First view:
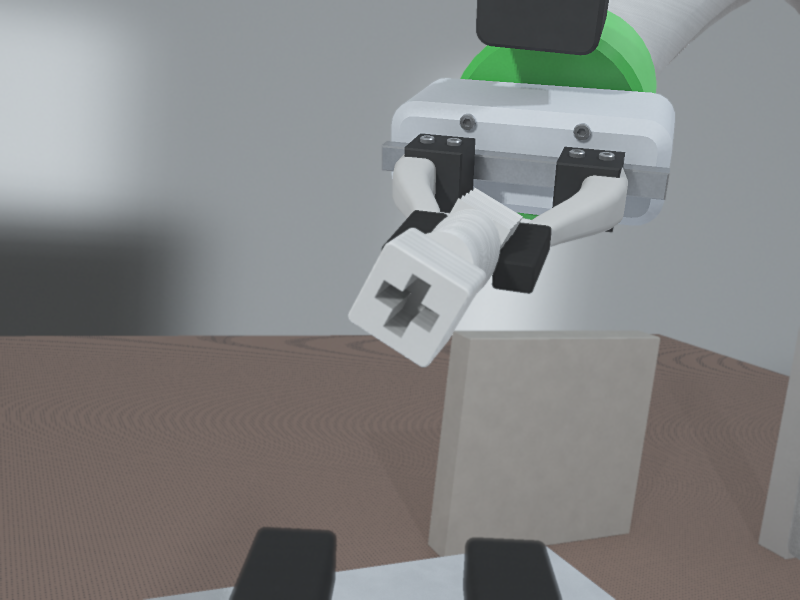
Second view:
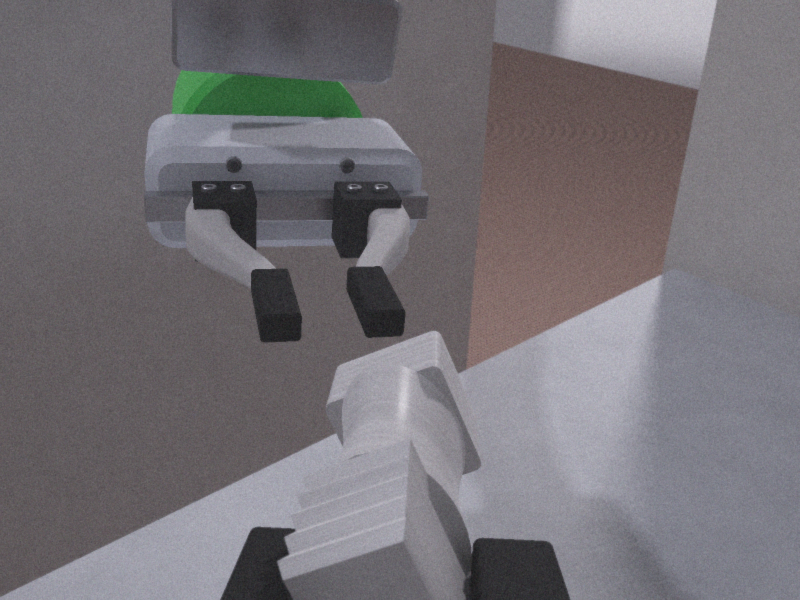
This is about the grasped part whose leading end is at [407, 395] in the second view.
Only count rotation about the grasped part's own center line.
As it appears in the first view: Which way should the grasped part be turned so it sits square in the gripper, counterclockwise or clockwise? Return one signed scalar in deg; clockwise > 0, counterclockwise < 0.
-25

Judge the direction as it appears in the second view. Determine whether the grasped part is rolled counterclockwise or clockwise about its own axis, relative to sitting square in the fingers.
Counterclockwise

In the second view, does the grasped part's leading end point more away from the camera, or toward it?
Away

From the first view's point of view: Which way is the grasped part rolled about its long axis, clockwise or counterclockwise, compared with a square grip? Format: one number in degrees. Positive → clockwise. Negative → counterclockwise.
25

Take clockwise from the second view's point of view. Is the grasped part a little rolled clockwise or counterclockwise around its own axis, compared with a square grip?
Counterclockwise
